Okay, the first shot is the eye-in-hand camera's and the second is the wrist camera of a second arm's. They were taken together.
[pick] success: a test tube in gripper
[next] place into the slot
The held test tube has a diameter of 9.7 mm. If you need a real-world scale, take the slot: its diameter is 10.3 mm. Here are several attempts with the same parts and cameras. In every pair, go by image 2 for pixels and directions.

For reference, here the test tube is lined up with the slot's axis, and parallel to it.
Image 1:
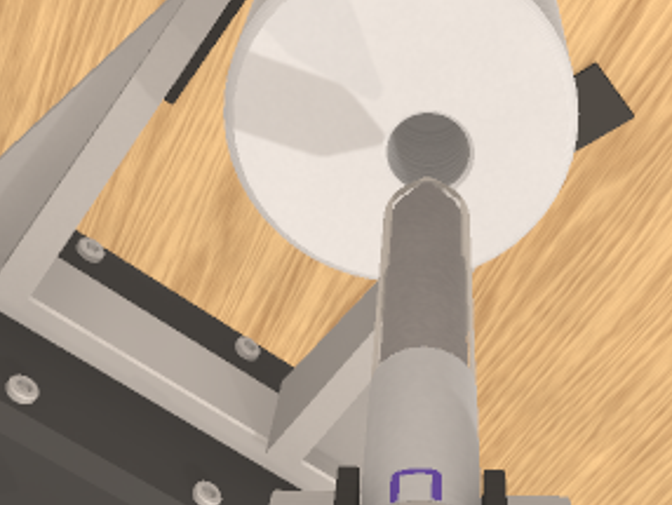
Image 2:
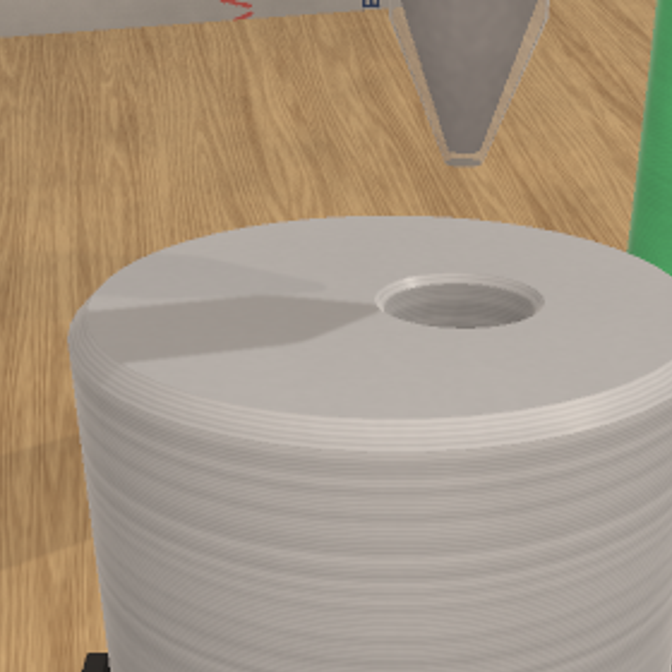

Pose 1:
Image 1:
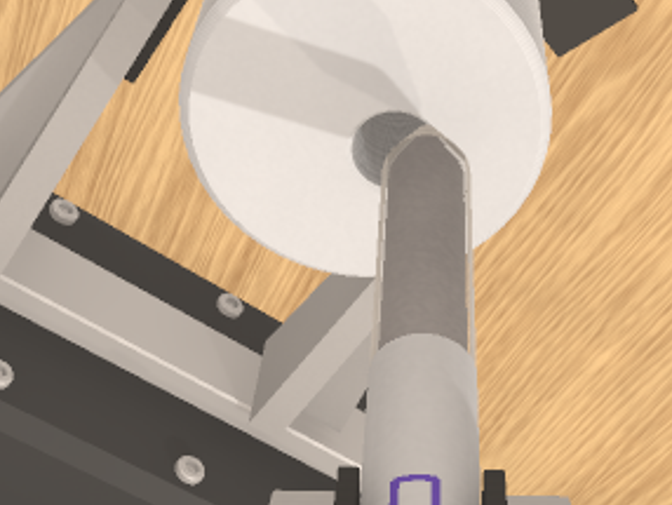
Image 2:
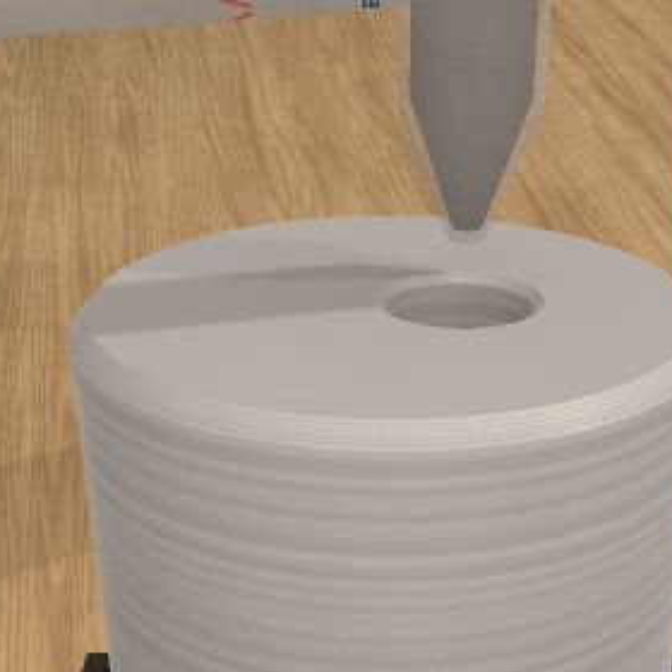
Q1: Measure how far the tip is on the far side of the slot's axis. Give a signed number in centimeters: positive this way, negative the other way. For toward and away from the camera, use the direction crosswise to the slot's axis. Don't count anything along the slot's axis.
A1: 0.55

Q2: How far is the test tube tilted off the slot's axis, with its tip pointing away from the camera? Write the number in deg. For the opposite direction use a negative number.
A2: 0.0

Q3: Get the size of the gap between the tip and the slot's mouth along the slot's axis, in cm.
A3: 0.25 cm

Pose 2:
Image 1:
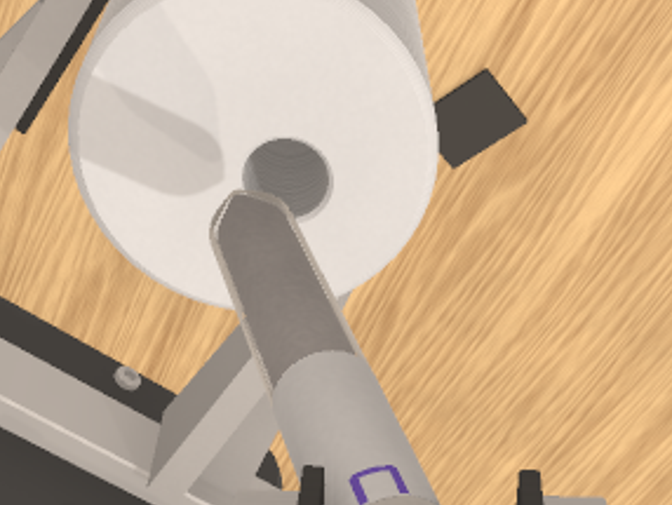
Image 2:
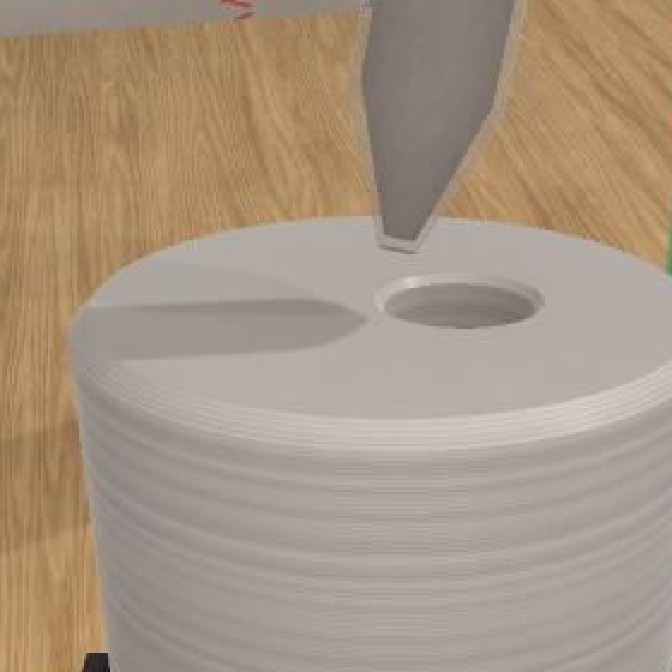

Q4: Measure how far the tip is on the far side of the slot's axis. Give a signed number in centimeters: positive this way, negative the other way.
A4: -0.34

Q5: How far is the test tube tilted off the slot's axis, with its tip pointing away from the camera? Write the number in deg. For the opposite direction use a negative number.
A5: -9.1

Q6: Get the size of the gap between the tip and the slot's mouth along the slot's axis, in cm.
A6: 0.43 cm

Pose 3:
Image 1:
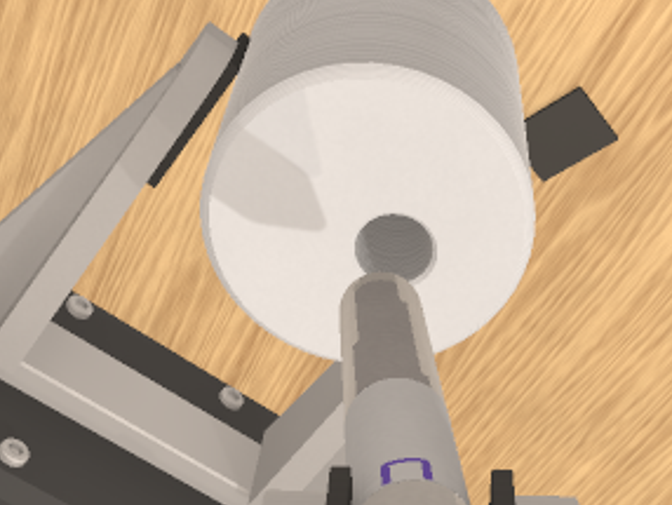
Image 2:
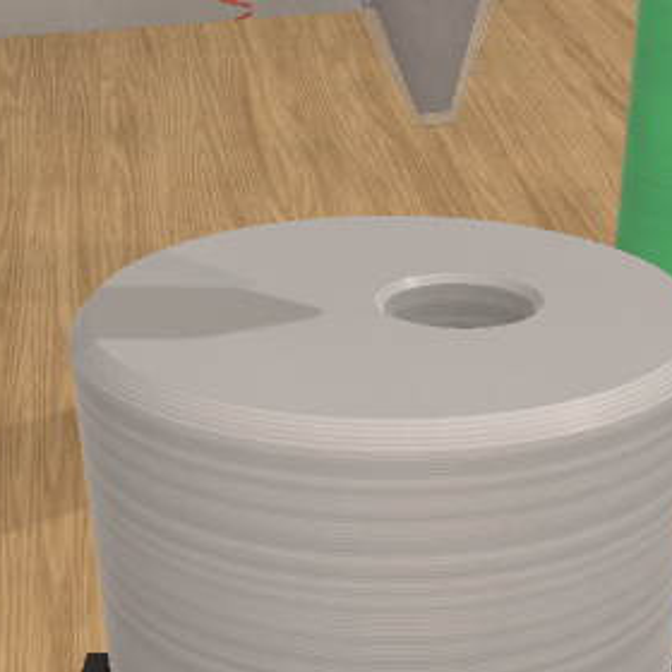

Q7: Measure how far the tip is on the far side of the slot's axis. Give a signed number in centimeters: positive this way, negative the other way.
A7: -0.03

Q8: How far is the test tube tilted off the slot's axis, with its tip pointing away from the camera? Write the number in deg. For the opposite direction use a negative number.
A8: -13.7

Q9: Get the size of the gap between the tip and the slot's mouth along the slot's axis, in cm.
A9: 1.14 cm

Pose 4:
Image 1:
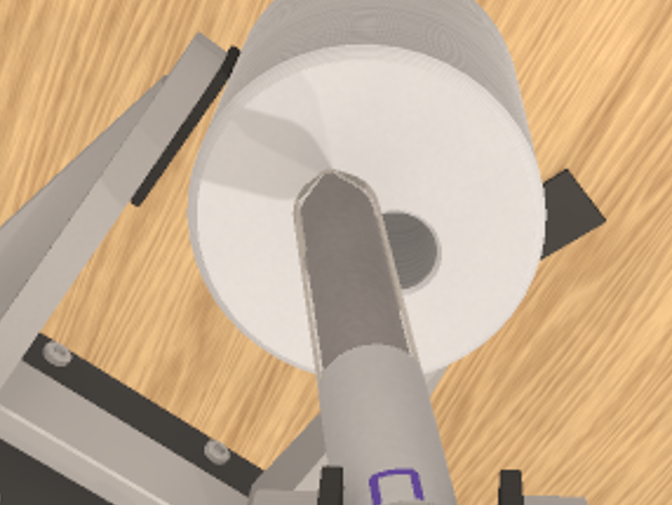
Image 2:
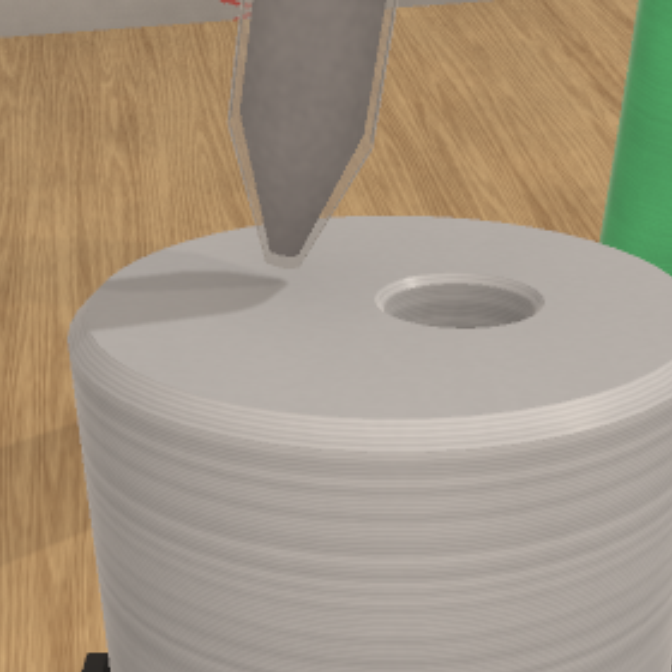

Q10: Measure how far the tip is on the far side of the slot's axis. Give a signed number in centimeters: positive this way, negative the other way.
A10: 0.37

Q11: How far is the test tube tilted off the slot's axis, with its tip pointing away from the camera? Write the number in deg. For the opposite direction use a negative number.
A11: 0.0

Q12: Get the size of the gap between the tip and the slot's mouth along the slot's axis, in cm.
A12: 0.14 cm
